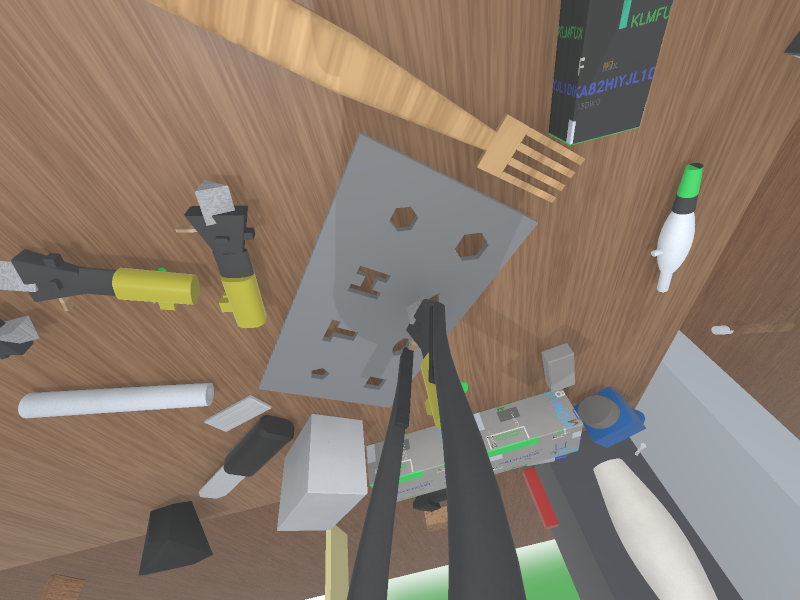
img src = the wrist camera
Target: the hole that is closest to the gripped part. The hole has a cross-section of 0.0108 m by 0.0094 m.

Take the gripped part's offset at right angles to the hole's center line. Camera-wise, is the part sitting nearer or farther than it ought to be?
nearer
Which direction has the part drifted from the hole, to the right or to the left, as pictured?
It has drifted to the left.
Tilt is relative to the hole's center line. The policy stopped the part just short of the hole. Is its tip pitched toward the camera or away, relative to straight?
Its tip is pitched away from the camera.
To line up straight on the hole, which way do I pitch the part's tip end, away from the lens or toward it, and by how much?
Toward the lens, 5°
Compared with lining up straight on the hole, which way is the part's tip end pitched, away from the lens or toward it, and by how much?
Away from the lens, 5°
